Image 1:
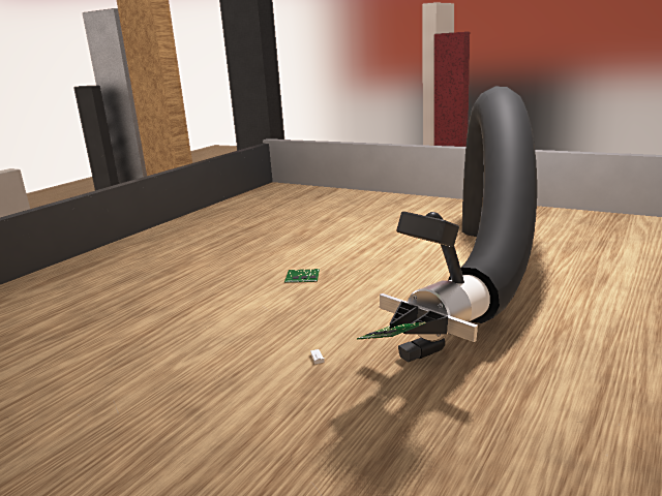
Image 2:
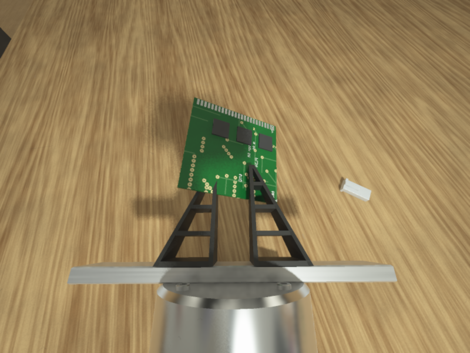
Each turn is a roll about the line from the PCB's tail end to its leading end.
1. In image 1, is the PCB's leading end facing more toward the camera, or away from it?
Toward

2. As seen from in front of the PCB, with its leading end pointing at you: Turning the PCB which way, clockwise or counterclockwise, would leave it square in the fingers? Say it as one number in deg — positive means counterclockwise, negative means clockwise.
-23

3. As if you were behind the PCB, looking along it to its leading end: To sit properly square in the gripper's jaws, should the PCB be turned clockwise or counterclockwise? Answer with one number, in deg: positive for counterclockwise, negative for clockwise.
23

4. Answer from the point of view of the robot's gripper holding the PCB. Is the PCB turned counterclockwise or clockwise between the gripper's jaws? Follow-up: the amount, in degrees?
Clockwise, 23 deg
